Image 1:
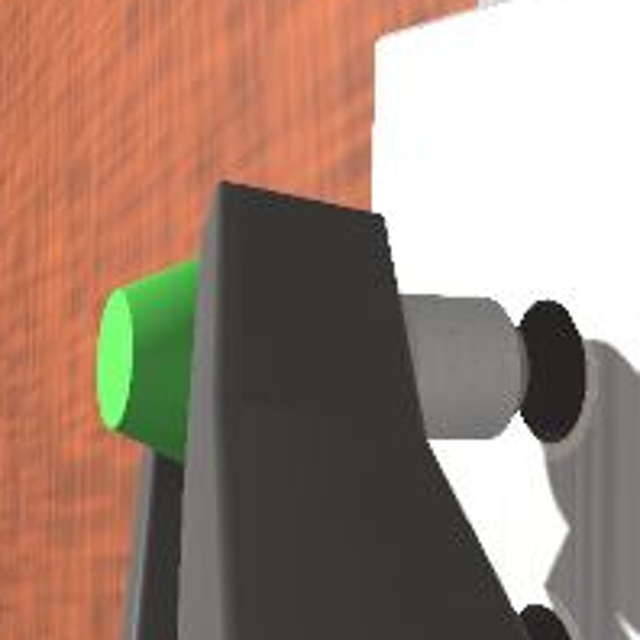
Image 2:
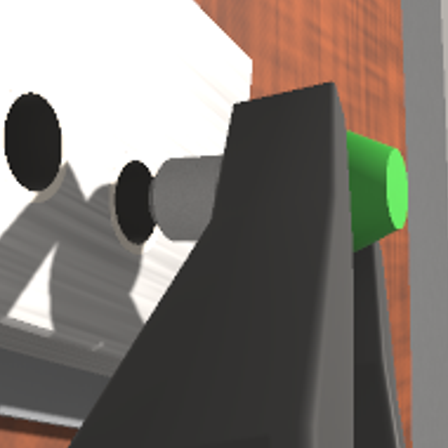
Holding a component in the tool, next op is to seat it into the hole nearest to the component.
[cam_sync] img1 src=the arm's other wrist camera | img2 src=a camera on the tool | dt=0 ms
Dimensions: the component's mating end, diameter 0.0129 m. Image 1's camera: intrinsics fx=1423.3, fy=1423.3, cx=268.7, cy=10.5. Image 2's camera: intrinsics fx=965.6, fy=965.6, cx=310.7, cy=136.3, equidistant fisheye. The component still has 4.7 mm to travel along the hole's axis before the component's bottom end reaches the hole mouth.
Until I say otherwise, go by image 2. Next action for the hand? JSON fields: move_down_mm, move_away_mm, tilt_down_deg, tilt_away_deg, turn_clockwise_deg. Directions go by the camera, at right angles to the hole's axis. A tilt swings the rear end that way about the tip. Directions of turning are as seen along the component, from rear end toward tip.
{"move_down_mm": 0.1, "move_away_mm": -0.1, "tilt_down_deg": 0, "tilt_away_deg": 0, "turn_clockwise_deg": 0}

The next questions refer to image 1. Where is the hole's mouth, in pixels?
(547, 370)

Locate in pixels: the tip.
(503, 368)

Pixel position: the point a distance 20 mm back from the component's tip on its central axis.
(305, 363)

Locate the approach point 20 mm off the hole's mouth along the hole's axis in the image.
(354, 366)

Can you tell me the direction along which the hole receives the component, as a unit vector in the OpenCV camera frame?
[0.93, 0.10, 0.34]

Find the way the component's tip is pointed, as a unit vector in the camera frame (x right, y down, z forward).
[0.93, 0.11, 0.34]

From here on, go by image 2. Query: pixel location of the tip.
(163, 200)

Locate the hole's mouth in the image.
(137, 202)

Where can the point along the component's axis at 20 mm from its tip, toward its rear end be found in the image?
(282, 194)

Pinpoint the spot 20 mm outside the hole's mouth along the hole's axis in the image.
(253, 197)

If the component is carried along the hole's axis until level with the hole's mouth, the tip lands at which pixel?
(137, 201)

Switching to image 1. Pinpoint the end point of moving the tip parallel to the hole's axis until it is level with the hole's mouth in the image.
(546, 368)
